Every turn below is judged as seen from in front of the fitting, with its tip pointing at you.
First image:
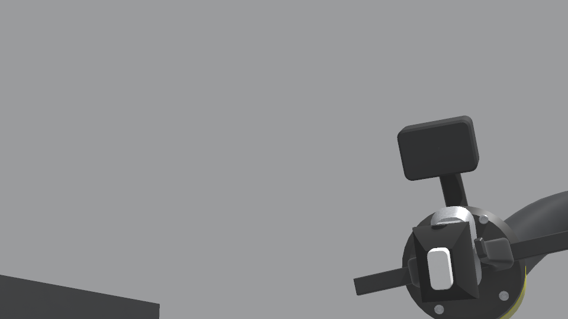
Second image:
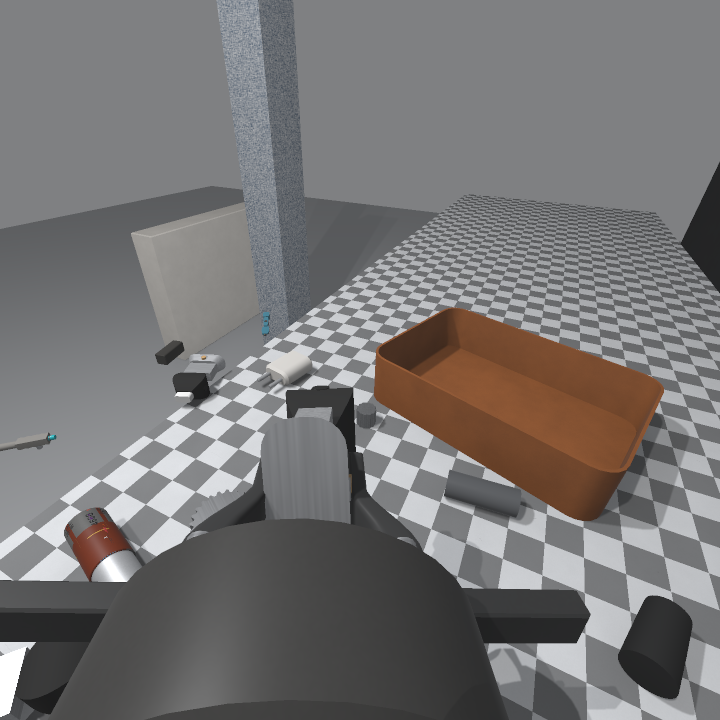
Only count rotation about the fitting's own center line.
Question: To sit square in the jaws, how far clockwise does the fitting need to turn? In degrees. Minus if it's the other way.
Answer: -7.2

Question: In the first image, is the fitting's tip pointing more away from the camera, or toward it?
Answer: Toward
